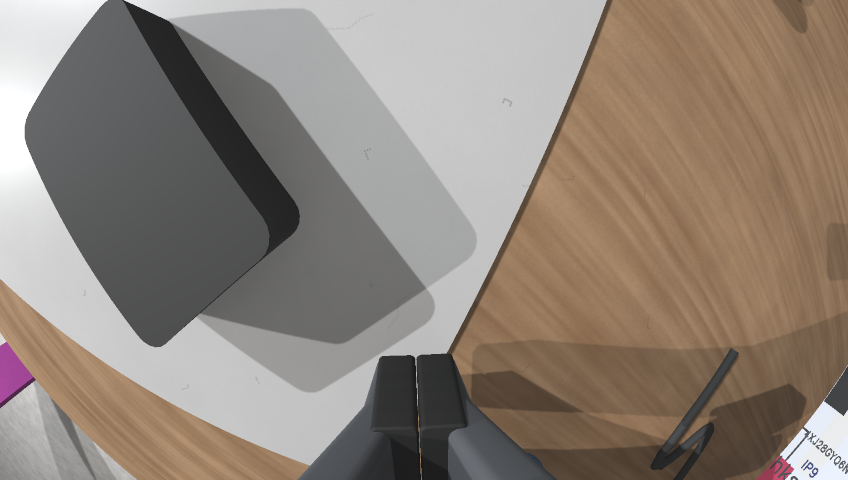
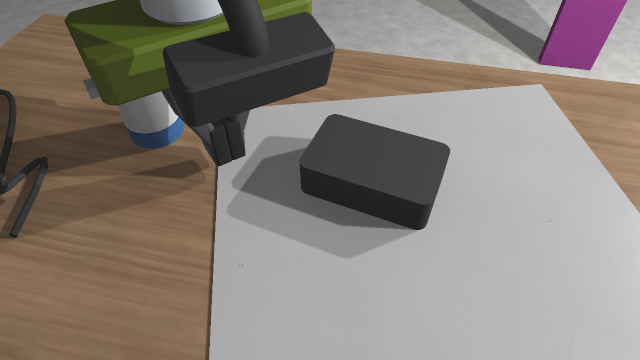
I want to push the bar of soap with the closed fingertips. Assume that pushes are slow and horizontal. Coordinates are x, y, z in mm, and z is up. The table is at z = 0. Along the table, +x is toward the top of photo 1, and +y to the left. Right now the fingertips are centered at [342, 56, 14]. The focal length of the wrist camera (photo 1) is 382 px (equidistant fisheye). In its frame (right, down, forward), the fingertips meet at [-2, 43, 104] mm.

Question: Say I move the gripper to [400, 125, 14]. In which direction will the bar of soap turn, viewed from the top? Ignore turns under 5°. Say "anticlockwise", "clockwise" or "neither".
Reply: neither
